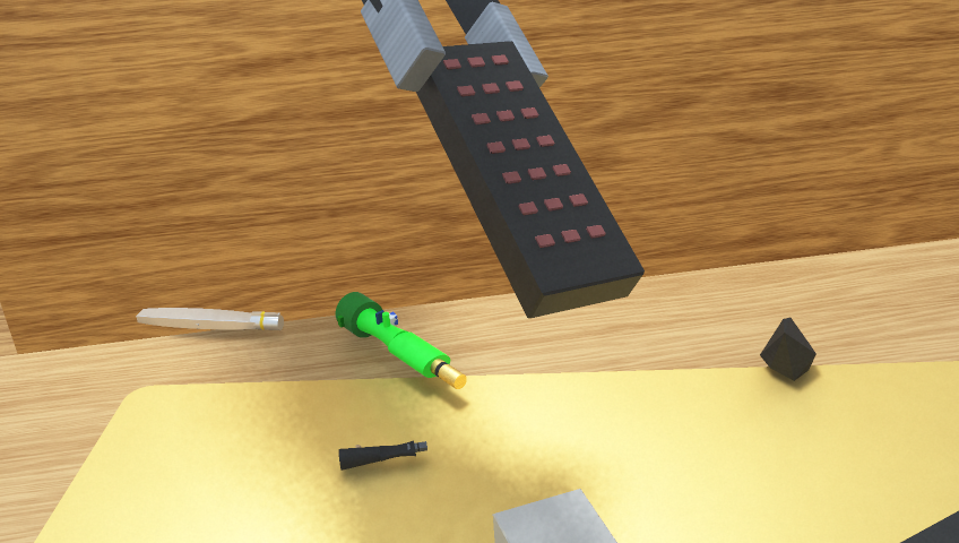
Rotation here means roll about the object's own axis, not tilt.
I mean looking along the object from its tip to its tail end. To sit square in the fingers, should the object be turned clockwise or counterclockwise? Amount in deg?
clockwise, 19 degrees
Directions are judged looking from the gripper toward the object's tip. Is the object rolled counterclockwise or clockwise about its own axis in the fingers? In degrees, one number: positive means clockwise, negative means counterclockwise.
+19
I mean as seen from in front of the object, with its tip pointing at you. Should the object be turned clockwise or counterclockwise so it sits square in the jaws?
clockwise
